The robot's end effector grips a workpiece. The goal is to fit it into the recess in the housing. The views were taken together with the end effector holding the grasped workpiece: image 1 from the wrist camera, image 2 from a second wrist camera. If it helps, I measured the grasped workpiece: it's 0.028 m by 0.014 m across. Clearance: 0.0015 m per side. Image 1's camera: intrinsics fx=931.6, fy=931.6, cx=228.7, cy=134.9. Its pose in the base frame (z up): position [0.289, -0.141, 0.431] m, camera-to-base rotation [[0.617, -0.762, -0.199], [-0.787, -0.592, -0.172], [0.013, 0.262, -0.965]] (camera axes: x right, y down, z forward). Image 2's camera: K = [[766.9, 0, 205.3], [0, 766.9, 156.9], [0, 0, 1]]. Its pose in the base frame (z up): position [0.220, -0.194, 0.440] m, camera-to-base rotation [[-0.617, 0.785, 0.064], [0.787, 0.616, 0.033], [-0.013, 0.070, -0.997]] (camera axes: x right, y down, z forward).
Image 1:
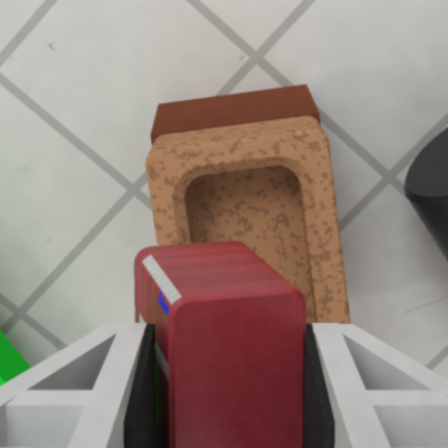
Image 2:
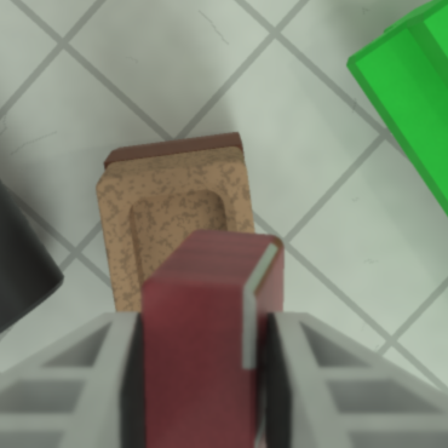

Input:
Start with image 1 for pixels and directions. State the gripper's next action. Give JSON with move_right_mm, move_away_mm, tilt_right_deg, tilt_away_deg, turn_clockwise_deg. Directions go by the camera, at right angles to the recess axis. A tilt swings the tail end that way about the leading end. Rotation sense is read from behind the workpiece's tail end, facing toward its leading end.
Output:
{"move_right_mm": 7.9, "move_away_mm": -2.3, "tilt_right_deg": -15, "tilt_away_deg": 2, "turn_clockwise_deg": -8}
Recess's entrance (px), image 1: [253, 276]
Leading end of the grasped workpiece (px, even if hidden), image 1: [192, 356]
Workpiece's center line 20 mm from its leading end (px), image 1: [237, 426]
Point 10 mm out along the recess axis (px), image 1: [255, 298]
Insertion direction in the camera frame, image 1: [0.00, -0.16, 0.99]
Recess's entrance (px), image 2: [185, 280]
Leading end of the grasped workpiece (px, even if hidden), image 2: [235, 322]
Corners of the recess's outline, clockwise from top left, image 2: [124, 202], [222, 189], [244, 355], [150, 367]
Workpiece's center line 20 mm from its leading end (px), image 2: [198, 389]
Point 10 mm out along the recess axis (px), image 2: [184, 300]
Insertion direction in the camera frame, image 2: [0.00, -0.18, 0.98]
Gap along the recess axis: 24.7 mm
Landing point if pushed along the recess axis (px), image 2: [230, 268]
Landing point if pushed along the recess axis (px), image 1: [199, 290]
